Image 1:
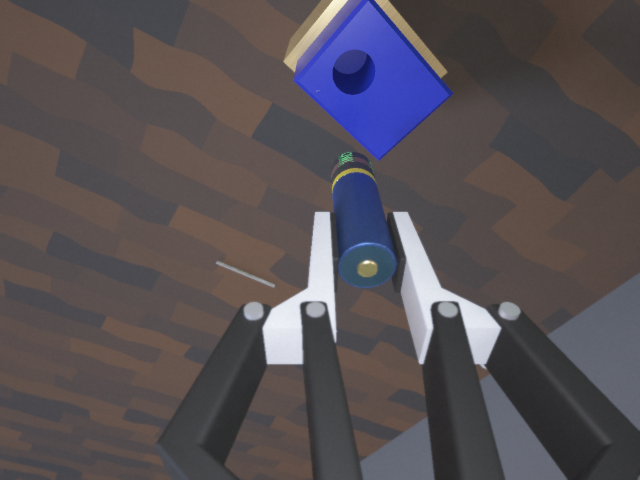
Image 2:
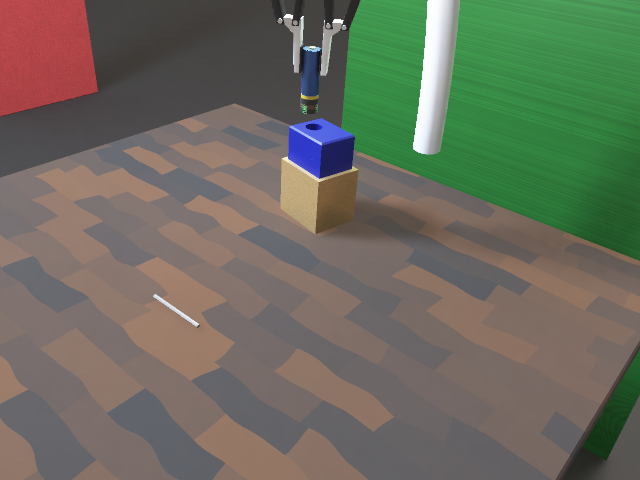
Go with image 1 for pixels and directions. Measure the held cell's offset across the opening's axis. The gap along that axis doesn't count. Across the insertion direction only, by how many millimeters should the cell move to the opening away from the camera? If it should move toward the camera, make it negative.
-32.3 mm
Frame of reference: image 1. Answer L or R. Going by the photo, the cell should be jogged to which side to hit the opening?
R
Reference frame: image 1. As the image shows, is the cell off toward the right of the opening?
No
